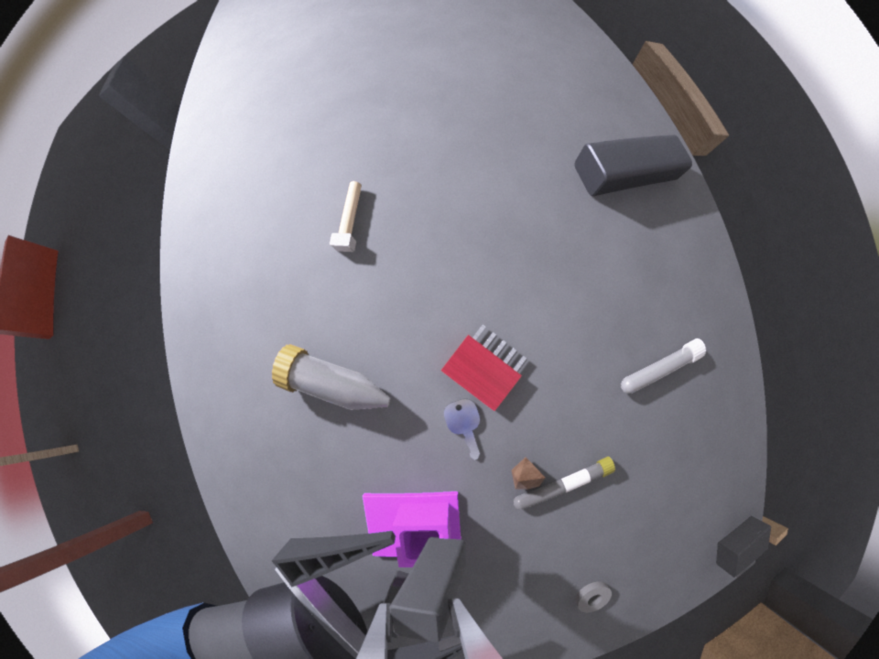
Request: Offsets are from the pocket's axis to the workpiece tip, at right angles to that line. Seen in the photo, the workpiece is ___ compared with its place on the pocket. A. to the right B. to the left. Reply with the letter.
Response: A
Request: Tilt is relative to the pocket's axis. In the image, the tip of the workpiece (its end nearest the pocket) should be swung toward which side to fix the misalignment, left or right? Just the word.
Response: left
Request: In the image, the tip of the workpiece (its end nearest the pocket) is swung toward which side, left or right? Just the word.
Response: right
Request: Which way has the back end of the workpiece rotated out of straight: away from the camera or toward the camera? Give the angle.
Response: Away from the camera, 1.9°
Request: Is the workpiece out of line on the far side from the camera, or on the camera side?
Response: On the camera side, 6 mm.
